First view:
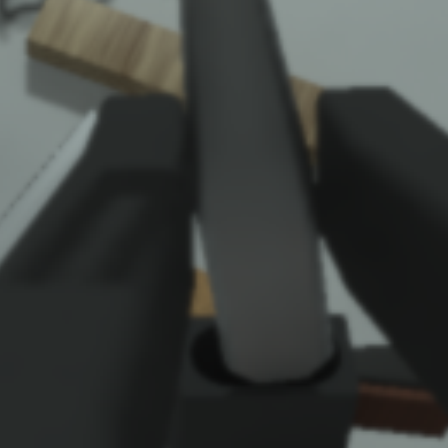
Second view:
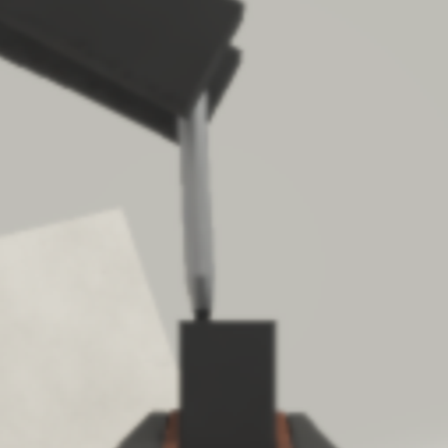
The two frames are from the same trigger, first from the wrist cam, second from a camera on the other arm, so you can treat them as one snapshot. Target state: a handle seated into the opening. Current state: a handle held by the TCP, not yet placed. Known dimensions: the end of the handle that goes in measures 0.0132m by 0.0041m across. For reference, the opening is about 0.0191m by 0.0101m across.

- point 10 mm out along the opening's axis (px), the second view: (228, 250)
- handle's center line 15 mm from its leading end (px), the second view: (197, 211)
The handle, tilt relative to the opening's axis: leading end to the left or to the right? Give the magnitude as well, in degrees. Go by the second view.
3° right
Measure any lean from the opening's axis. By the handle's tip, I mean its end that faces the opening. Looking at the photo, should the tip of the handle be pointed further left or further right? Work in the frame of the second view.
It should be pointed further left.
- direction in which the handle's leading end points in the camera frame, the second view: [0.05, 0.97, -0.24]
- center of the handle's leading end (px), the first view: (281, 372)
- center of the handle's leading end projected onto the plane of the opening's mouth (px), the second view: (202, 320)
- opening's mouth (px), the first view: (265, 353)
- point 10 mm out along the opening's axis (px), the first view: (272, 301)
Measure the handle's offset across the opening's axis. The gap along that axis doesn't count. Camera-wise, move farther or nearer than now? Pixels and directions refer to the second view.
Farther
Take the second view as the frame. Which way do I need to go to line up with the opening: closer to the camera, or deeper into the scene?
Deeper into the scene.
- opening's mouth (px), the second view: (228, 321)
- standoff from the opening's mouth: 0.9 mm
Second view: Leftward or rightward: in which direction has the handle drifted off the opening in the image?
Leftward
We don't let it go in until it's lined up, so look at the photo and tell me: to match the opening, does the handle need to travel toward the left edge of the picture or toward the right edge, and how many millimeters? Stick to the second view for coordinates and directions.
Toward the right edge, 3.7 mm
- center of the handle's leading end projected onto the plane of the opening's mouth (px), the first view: (280, 376)
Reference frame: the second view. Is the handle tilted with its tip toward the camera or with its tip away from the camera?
It's tilted 11° with its tip toward the camera.
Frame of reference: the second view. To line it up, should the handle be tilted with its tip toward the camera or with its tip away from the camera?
Tilt it 11° with its tip away from the camera.
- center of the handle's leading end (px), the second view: (202, 314)
